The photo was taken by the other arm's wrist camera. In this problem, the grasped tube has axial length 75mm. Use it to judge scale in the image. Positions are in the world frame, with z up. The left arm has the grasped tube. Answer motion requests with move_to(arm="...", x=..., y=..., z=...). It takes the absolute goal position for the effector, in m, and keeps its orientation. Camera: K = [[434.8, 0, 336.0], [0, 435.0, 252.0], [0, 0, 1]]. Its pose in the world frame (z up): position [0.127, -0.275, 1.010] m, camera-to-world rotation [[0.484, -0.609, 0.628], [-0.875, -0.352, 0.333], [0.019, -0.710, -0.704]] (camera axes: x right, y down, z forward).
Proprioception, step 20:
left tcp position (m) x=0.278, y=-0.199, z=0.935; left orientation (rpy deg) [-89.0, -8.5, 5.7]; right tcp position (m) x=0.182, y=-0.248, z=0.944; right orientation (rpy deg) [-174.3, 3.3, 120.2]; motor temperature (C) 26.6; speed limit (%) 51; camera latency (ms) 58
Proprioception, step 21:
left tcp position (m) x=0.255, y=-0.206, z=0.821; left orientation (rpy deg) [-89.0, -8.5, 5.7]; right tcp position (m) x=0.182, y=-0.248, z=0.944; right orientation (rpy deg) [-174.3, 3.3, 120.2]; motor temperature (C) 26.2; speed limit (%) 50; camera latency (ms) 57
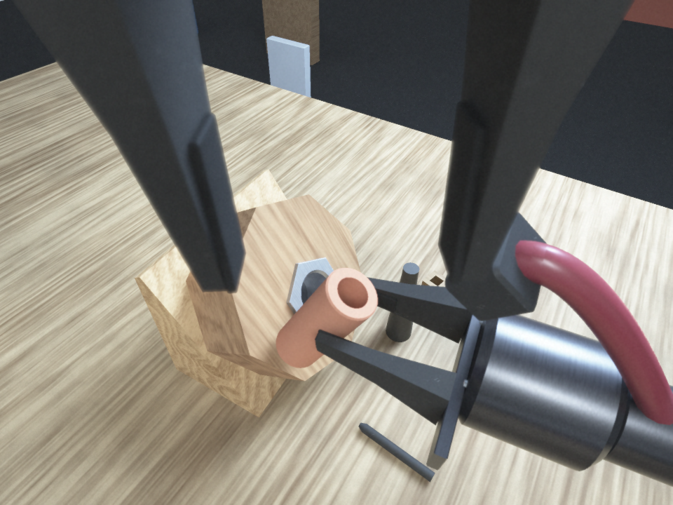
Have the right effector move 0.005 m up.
move_to(arm="right", x=0.182, y=-0.248, z=0.949)
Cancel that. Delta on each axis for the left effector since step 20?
x=-0.023, y=-0.007, z=-0.114
